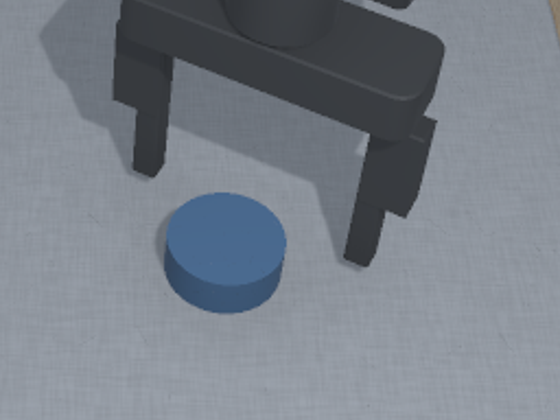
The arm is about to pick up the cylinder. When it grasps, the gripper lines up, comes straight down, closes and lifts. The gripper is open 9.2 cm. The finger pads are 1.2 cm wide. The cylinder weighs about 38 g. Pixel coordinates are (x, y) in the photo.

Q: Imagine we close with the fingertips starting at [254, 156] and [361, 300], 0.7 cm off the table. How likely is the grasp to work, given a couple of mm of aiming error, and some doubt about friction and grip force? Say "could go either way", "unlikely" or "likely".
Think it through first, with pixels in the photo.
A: Way in: clear.
Between the pads: nothing. They close 1.0 cm to the side of it.
Answer: unlikely
